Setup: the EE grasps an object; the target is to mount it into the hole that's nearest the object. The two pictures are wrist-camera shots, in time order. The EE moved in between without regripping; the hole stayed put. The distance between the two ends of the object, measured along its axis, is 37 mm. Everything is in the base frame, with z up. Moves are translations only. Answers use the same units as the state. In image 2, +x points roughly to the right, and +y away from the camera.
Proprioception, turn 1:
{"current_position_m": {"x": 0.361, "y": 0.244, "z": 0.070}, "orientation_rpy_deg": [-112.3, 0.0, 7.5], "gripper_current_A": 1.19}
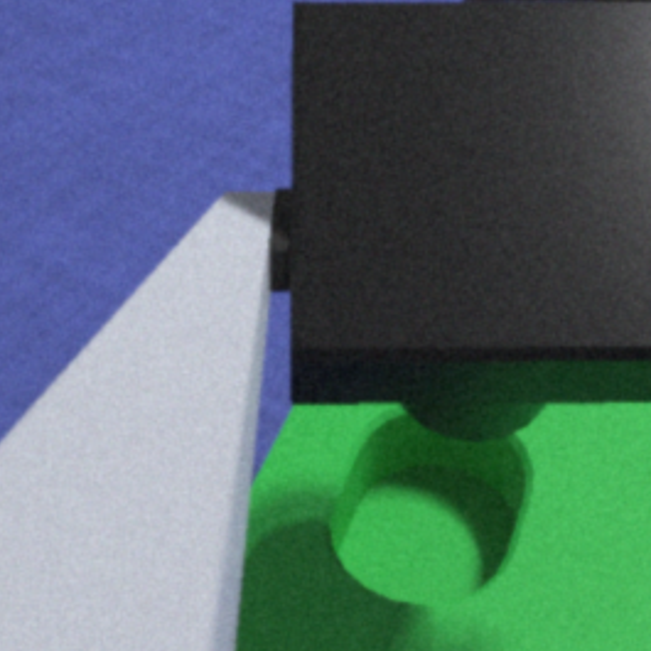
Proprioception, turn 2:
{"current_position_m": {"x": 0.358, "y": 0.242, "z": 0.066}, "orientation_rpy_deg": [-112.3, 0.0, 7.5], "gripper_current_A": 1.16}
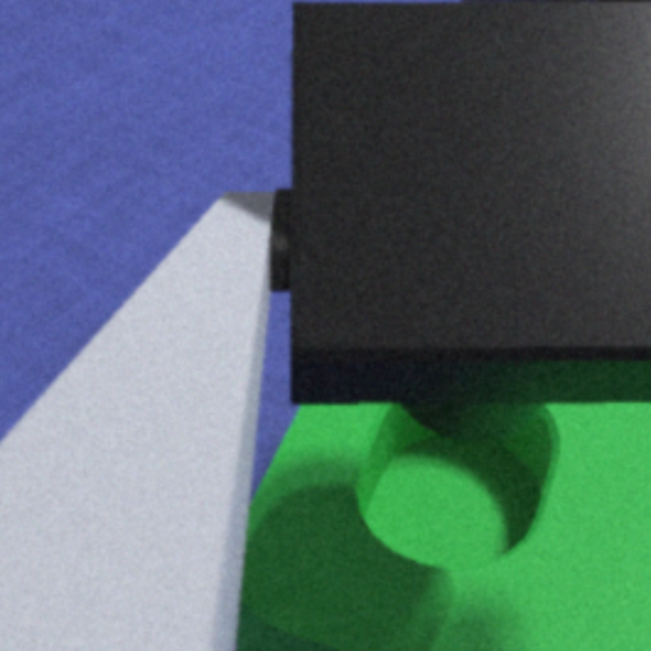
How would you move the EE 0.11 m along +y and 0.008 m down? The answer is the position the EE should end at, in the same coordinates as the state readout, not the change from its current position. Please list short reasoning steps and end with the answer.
Now at {"x": 0.358, "y": 0.242, "z": 0.066}
Move by {"x": 0.000, "y": 0.110, "z": -0.008}
x: 0.358 + 0.000 = 0.358
y: 0.242 + 0.110 = 0.352
z: 0.066 - 0.008 = 0.058
Answer: {"x": 0.358, "y": 0.352, "z": 0.058}
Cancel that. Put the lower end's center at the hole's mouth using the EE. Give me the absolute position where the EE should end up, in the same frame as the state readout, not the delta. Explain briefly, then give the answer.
Now at {"x": 0.358, "y": 0.242, "z": 0.066}
Move by {"x": 0.000, "y": 0.001, "z": -0.027}
x: 0.358 + 0.000 = 0.358
y: 0.242 + 0.001 = 0.243
z: 0.066 - 0.027 = 0.039
Answer: {"x": 0.358, "y": 0.243, "z": 0.039}
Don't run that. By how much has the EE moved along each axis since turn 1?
{"x": -0.003, "y": -0.002, "z": -0.004}
